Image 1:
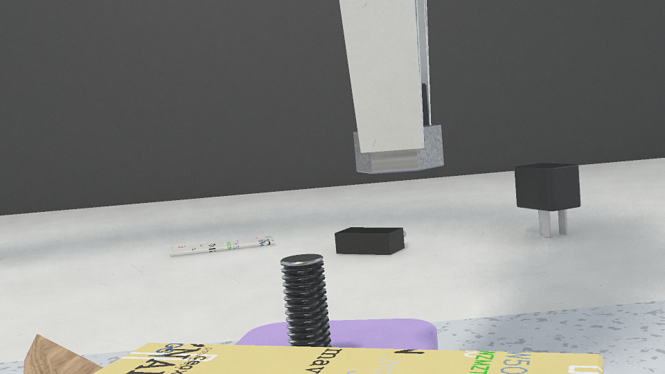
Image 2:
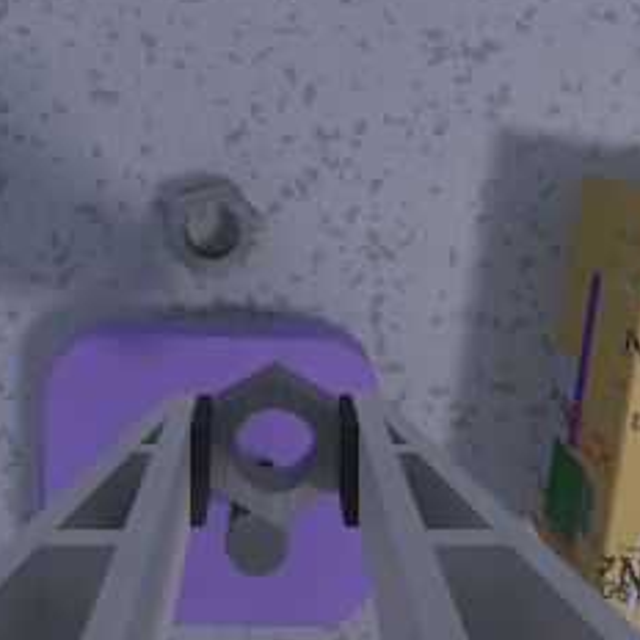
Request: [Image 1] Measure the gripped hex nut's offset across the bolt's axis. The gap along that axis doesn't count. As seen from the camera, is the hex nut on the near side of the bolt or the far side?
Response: near

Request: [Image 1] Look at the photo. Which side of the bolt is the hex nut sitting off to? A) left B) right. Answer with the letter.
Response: B

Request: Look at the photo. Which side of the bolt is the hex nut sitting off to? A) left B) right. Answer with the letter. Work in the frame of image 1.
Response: B
